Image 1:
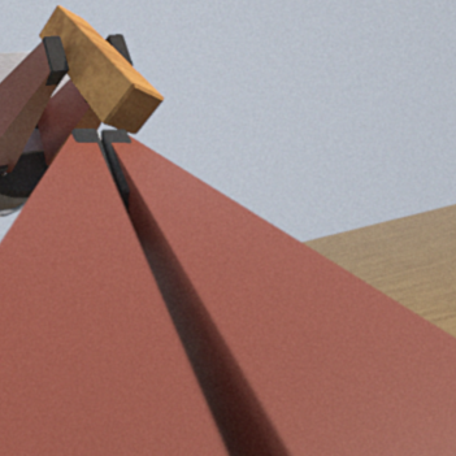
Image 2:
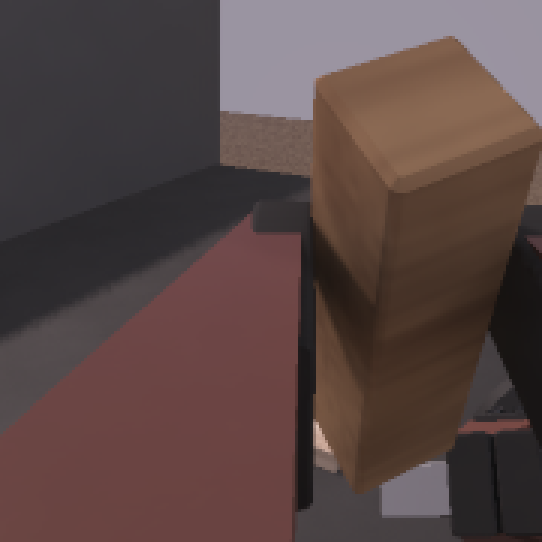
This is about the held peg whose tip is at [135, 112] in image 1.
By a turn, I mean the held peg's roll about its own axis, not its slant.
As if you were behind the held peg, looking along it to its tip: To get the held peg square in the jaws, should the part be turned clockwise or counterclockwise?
Clockwise
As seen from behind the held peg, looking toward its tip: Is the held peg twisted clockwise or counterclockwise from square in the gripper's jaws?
Counterclockwise
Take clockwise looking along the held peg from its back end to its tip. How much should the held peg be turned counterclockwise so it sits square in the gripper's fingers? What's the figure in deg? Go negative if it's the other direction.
-27
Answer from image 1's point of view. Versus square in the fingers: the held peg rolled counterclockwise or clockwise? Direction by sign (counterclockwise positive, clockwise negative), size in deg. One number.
-27
